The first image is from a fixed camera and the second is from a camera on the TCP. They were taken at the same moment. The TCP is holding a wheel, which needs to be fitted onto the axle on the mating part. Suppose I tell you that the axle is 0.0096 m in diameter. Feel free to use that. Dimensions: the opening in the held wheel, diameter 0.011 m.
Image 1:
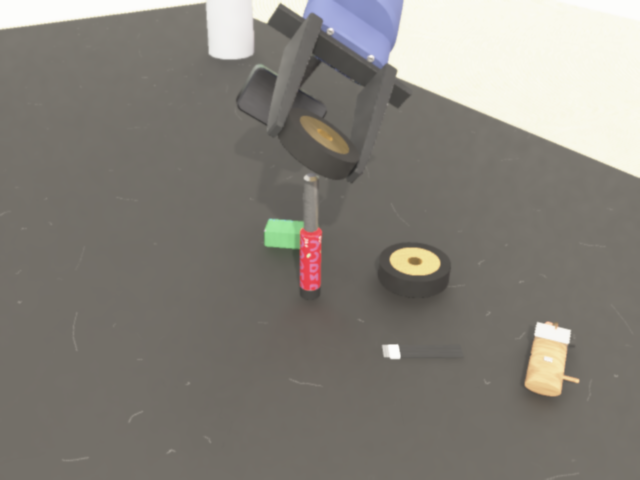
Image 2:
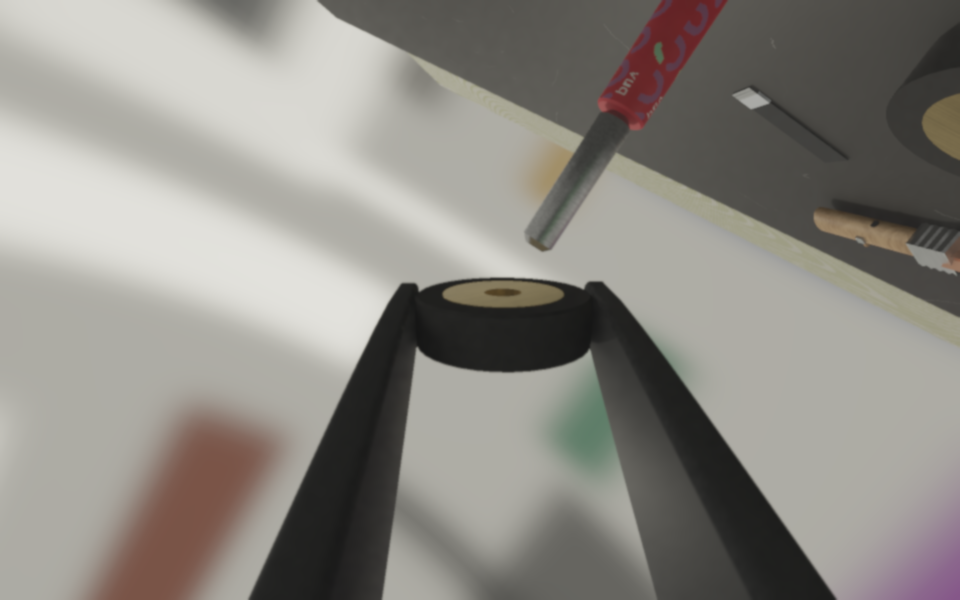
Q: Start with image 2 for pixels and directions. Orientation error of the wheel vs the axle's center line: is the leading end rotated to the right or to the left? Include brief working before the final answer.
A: Leading end at (502, 292)
10 mm back along its center line: (502, 325)
If it were straight, that would be at (484, 320)
The difference has a component of 17.8 px to the right
At about 3.36 px/mm, that's 17.8 / 3.36 = 5.3 mm
Its back end leans asin(5.3 / 10) = 32° that way, so its leading end points to the left
=> Left
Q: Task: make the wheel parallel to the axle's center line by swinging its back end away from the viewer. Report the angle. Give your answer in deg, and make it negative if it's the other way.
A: -6
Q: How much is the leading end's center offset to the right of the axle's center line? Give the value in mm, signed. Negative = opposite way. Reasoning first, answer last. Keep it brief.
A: Leading end at (502, 292), axle at (533, 246)
Gap along the axis ≈ 16.0 mm
Pushed straight on, it lands at (533, 246)
Its miss has a component of 0.9 px to the left
Scale that way ≈ 3.52 px/mm
Offset = 0.9 / 3.52 = 0.3 mm
=> -0.3
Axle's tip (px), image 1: (311, 175)
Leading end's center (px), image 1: (311, 153)
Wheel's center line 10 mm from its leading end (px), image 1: (320, 140)
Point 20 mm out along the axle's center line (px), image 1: (311, 145)
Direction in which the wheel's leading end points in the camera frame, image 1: [-0.55, 0.71, 0.43]
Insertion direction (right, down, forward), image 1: [-0.02, 0.85, 0.52]
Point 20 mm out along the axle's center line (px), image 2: (495, 304)
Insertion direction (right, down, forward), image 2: [0.53, -0.83, -0.19]
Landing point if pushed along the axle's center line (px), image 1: (311, 176)
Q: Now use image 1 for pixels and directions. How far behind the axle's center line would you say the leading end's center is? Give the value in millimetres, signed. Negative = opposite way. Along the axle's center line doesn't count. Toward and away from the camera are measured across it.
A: -1.9
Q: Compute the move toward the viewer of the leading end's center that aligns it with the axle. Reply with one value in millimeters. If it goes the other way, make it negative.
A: -1.9
